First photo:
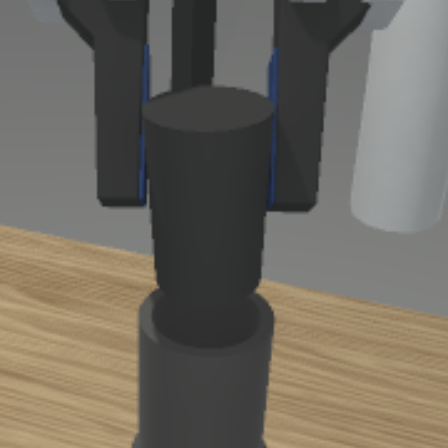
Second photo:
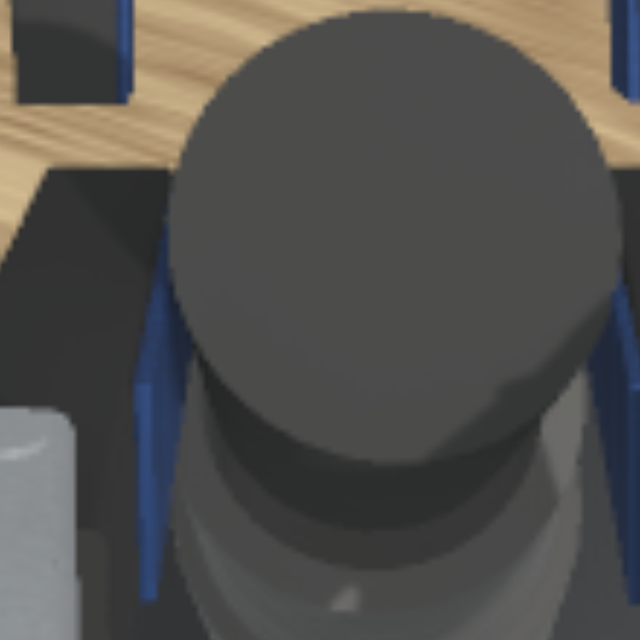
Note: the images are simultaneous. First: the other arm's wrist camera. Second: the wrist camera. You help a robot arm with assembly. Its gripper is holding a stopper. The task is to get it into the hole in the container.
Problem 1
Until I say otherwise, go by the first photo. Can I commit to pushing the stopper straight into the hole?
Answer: Not yet. Swing the stopper's rear end 3° right, pivoting on its lower end. Then push it straight in.
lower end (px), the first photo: (208, 276)
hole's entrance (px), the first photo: (206, 314)
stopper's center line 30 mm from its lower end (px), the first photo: (207, 145)
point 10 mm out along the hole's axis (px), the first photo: (208, 276)
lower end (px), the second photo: (370, 357)
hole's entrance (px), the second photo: (371, 390)
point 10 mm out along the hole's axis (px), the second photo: (370, 358)
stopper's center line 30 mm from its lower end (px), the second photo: (388, 259)
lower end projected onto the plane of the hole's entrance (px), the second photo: (371, 389)
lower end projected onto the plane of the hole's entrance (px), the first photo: (206, 315)
